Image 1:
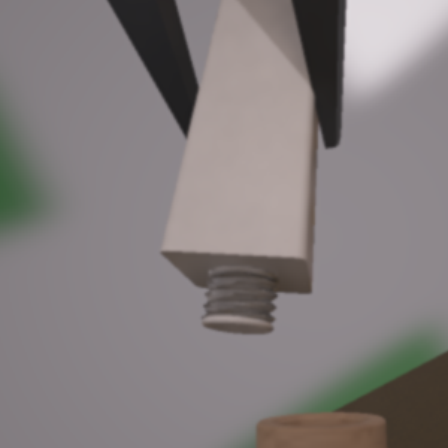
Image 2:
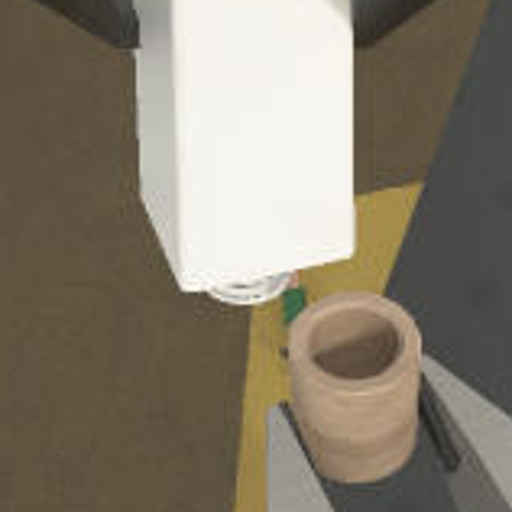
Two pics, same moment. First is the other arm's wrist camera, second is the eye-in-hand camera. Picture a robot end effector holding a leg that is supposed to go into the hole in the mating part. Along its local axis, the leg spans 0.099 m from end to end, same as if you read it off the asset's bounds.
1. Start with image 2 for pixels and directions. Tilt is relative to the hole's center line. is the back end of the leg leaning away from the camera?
yes

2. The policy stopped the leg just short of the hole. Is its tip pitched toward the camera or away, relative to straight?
Its tip is pitched toward the camera.

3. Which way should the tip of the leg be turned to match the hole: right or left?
Right

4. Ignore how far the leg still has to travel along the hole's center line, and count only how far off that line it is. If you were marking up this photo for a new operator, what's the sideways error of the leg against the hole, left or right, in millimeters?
Left, 18 mm

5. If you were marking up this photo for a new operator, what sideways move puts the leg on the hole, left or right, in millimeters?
Right, 18 mm

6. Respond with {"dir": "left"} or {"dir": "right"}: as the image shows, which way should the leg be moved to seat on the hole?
{"dir": "right"}
